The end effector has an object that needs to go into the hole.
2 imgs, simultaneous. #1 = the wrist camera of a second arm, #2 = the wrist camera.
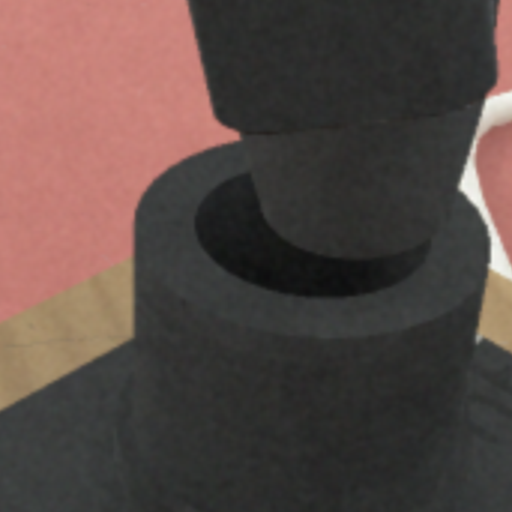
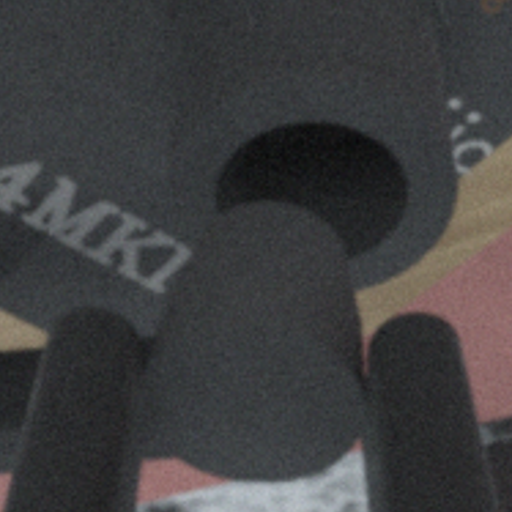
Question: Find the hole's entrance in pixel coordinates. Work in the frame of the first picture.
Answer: [313, 227]

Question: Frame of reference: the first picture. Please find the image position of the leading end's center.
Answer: [357, 197]

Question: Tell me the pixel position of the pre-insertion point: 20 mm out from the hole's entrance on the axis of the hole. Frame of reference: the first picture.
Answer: [329, 54]

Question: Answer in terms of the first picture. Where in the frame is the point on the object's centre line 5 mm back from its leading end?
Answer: [356, 156]

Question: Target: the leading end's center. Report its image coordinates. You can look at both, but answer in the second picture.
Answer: [271, 261]

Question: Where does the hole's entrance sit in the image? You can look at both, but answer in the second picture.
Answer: [311, 198]

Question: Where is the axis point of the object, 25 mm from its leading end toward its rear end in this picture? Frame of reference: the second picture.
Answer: [252, 404]

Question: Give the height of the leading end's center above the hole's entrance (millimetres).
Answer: 7.4 mm

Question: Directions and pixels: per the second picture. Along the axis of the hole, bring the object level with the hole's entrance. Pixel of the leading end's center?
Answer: [271, 221]

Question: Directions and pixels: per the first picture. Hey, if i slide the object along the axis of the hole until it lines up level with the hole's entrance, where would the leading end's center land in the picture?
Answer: [350, 258]

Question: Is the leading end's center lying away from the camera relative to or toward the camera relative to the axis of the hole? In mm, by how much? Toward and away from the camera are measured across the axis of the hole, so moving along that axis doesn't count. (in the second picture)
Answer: Away, 3.9 mm

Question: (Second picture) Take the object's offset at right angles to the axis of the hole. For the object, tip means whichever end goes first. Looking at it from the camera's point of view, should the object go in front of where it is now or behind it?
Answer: front

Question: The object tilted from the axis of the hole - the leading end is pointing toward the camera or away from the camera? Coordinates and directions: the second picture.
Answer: Away

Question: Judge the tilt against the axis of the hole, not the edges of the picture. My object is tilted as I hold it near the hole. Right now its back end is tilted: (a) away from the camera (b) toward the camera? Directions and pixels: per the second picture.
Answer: b

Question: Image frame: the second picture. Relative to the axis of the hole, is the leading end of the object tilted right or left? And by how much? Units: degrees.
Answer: Right, 5°

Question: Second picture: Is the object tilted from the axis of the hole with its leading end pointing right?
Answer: Yes

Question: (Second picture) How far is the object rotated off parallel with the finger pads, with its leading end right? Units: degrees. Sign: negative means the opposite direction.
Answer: 5

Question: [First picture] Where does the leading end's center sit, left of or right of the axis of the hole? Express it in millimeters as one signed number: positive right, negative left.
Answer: 4.1
